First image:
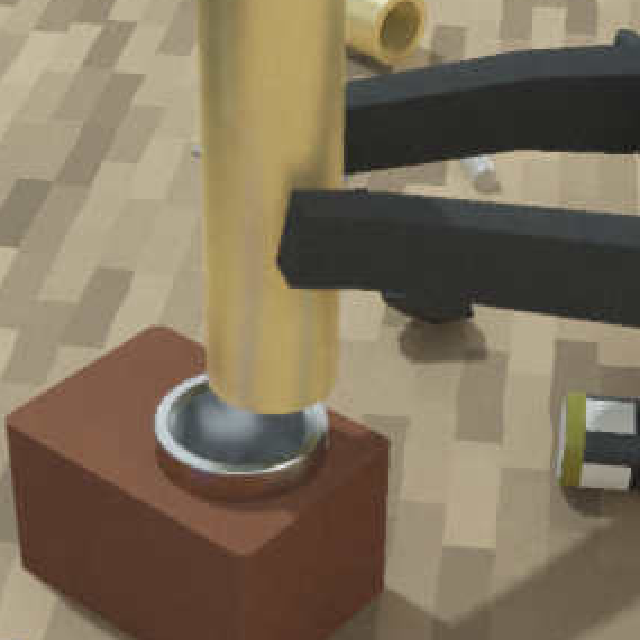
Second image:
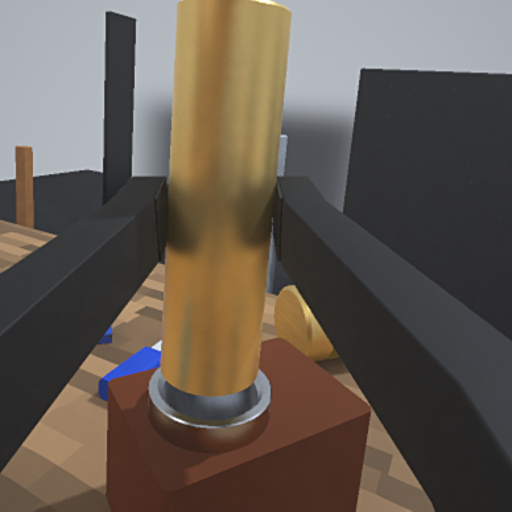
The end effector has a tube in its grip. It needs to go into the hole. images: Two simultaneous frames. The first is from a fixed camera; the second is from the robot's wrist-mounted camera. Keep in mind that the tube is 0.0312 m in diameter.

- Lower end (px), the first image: [272, 374]
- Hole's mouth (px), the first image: [241, 418]
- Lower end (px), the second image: [209, 365]
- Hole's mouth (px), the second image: [210, 384]
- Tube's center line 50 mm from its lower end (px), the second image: [220, 213]
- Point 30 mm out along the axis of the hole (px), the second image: [216, 302]
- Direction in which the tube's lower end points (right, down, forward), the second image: [-0.07, 0.98, 0.20]
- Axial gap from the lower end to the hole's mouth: 11.9 mm
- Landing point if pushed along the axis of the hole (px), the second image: [207, 398]
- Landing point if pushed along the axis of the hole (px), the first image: [272, 413]
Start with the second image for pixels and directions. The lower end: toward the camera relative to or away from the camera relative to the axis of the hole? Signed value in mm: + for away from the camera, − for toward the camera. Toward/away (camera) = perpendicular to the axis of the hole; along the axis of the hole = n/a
-7.7
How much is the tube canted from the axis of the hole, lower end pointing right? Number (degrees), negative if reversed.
0
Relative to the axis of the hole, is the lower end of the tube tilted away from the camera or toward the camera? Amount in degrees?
0°
